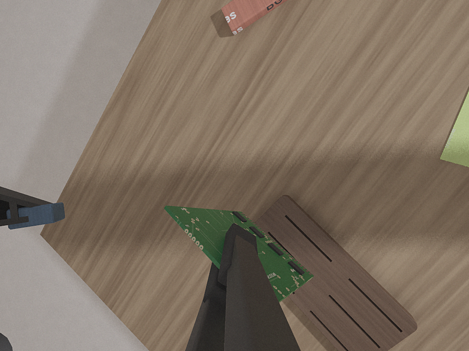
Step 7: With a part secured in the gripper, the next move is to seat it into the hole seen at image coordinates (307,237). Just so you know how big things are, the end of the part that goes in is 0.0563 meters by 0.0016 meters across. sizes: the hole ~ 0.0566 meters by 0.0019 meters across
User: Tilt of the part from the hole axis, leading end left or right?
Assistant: right
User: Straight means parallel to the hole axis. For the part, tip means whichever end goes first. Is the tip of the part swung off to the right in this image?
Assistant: Yes.
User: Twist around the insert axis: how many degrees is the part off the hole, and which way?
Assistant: 10°, counterclockwise
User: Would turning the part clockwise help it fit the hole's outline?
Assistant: Yes.
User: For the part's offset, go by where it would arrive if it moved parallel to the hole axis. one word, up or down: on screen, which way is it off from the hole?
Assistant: up
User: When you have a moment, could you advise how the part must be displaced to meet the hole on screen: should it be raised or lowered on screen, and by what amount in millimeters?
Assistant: Lowered, 19.8 mm
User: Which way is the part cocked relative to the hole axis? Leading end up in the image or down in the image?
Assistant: down
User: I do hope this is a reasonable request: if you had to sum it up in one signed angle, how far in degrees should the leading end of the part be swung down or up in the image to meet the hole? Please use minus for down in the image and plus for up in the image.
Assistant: +10°
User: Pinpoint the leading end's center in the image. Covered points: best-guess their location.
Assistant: [274, 241]
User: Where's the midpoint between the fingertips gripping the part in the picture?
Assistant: [235, 243]
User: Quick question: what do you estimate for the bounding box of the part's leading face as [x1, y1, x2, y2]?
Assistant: [241, 212, 312, 276]
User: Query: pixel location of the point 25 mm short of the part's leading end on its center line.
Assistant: [256, 244]
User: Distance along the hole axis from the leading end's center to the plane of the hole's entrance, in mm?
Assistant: Hard to tell from nearly end-on: probably 89 to 116 mm. A side view would help.
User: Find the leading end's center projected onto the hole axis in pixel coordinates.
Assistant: [298, 278]
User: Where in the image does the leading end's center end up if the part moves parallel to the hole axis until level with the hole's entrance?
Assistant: [292, 215]
